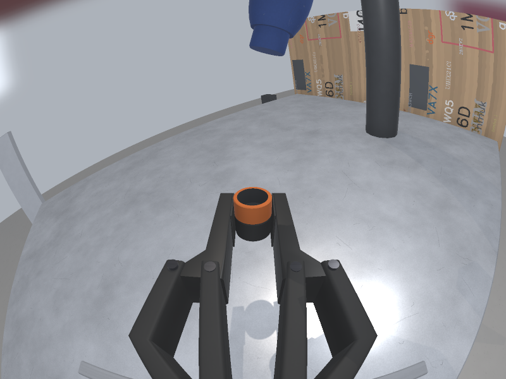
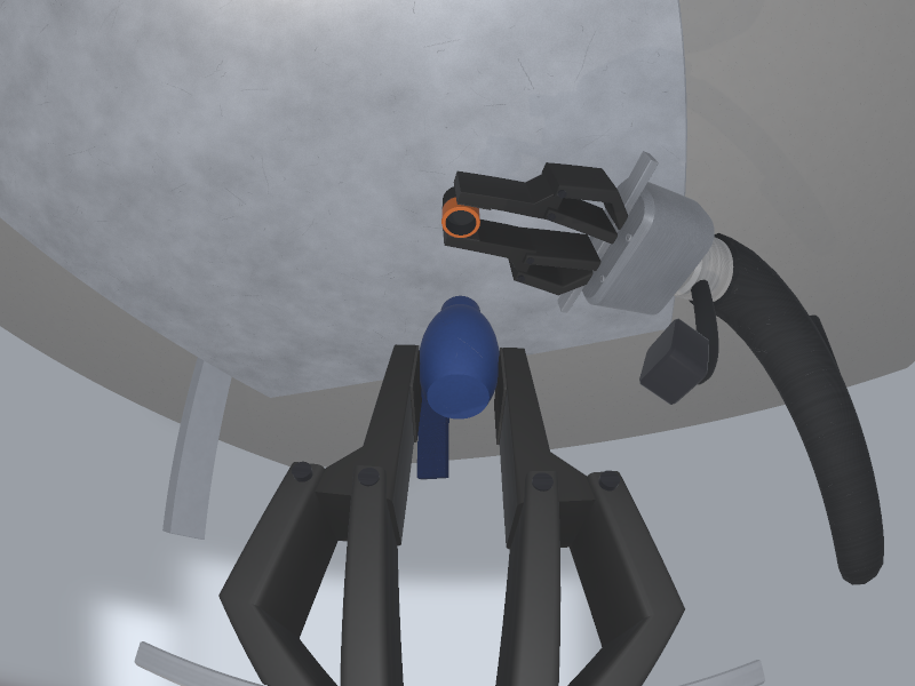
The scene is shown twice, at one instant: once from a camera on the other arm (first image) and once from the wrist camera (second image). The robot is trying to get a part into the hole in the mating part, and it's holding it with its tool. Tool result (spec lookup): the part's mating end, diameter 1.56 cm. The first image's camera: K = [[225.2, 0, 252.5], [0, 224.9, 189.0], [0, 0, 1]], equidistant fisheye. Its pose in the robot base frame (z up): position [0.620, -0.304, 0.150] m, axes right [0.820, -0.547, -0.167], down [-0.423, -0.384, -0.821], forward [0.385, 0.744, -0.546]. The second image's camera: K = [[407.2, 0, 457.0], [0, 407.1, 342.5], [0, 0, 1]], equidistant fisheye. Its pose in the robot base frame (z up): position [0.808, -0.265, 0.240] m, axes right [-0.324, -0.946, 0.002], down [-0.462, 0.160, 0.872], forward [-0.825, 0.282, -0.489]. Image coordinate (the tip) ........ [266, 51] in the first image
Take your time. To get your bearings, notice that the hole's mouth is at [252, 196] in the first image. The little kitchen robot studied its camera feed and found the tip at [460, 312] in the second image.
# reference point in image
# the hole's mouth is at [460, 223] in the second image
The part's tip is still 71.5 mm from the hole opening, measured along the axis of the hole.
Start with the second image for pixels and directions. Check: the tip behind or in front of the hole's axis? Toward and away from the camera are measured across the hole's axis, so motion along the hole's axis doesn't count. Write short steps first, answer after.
The second image: tip at [460, 312], hole at [460, 223]
The first image: tip at [266, 51], hole at [252, 196]
Let g be the gap along the axis, d the offset away from the second image's camera, and s the offset to the right in the second image
s ≈ -0.7 mm
In the second image it looks 34.7 mm out along the axis: 0.58 g + 0.82 d = 34.7
In the first image it looks 61.3 mm out along the axis: 0.84 g - 0.14 d - 0.53 s = 61.3
Solving: g = 71.2 mm, d = -8.0 mm
Answer: In front
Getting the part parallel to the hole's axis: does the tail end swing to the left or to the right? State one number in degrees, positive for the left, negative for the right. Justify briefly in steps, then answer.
Tip at [460, 312]
30 mm back along its center line: [459, 359]
If it were straight, that would be at [461, 376]
The difference has a component of 1.7 px to the left
At about 2.95 px/mm, that's 1.7 / 2.95 = 0.6 mm
Its tail end leans asin(0.6 / 30) = 1° that way, so its tip points to the right
Answer: -1
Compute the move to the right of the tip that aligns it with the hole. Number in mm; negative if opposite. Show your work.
Tip at [460, 312], hole at [460, 223]
Gap along the axis ≈ 71.5 mm
Pushed straight in, it lands at [459, 210]
Its miss has a component of 1.4 px to the left
Scale that way ≈ 1.91 px/mm
Offset = 1.4 / 1.91 = 0.7 mm
Answer: 0.7
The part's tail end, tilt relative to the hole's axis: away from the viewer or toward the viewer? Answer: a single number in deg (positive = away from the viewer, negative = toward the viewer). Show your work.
If it were straight, the part would be seen about 48° from end-on
It's seen about 32° from end-on
Its tail end leans 48 - 32 = 16° toward the viewer, so its tip points away from the viewer
Answer: -16
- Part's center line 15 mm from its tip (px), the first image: [275, 20]
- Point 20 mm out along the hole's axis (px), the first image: [251, 161]
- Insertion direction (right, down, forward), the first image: [0.02, 0.85, 0.52]
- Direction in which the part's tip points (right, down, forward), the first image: [-0.24, 0.87, 0.43]
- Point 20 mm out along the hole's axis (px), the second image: [461, 246]
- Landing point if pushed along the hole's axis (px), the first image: [266, 193]
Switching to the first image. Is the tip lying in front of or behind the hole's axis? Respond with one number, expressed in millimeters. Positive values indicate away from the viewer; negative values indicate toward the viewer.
3.0
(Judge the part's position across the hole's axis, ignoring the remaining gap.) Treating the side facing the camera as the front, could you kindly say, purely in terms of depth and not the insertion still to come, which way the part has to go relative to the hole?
Toward the front
